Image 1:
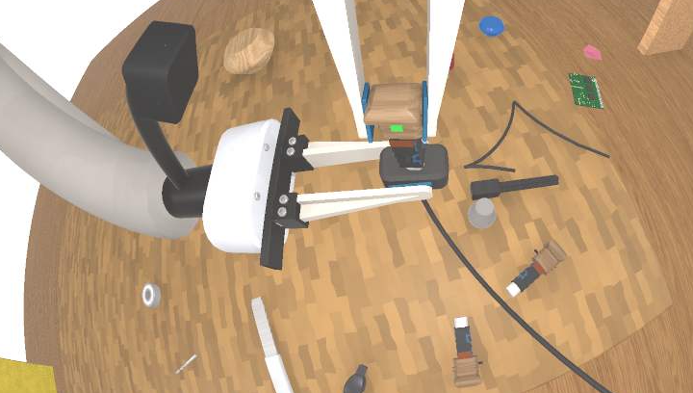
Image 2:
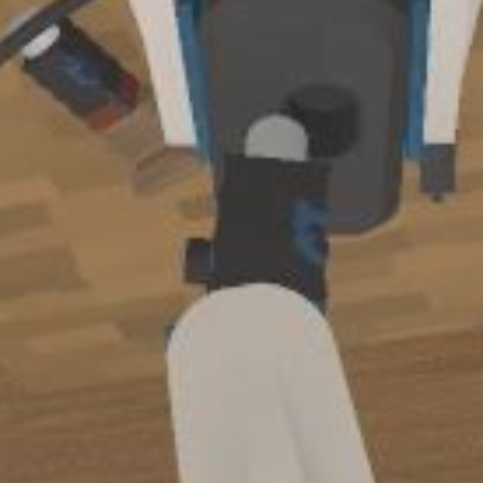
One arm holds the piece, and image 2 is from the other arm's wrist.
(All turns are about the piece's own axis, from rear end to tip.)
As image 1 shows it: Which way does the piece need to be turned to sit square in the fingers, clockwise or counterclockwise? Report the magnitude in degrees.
8 degrees counterclockwise
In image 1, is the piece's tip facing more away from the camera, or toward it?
Away
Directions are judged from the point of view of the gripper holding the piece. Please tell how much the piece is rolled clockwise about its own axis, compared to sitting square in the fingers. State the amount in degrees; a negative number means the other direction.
8
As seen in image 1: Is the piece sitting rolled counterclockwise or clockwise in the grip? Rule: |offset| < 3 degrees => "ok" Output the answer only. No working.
Clockwise
